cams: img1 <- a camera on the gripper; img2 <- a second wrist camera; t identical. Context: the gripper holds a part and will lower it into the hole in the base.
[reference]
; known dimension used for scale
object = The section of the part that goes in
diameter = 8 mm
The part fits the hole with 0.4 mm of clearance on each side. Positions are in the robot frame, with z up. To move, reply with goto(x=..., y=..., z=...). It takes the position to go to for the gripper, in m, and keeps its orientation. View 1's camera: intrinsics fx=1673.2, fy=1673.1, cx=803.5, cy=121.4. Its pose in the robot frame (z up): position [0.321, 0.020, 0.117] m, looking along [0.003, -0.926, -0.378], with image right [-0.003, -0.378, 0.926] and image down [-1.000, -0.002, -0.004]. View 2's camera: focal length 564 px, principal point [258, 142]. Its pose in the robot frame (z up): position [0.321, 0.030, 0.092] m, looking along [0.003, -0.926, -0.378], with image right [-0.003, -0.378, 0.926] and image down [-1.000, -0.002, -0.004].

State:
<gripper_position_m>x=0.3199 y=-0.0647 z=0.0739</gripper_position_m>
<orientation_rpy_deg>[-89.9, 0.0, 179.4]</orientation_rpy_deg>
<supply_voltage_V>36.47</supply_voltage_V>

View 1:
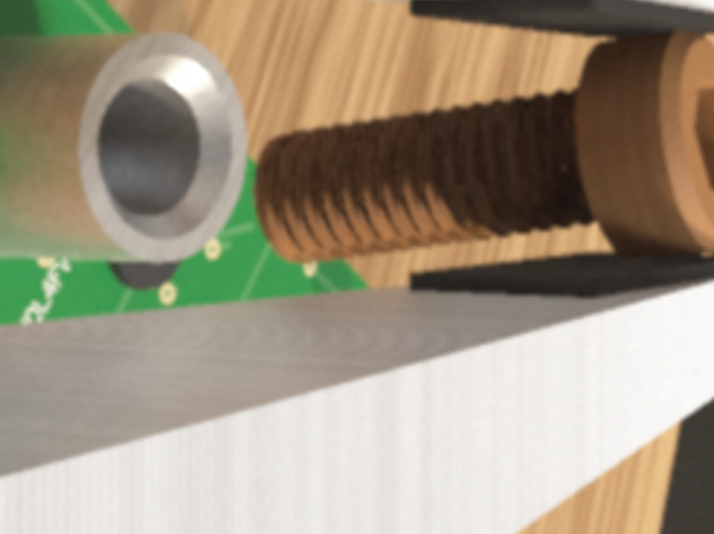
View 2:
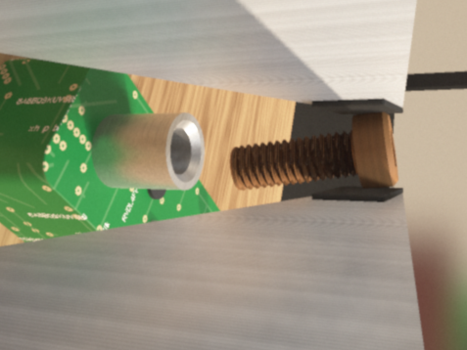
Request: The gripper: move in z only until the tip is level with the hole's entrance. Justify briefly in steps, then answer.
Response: Now at x=0.3199 y=-0.0647 z=0.0739
Move by x=0.0000 y=0.0000 z=-0.0114
x: 0.3199 + 0.0000 = 0.3199
y: -0.0647 + 0.0000 = -0.0647
z: 0.0739 - 0.0114 = 0.0625
Answer: goto(x=0.3199, y=-0.0647, z=0.0625)
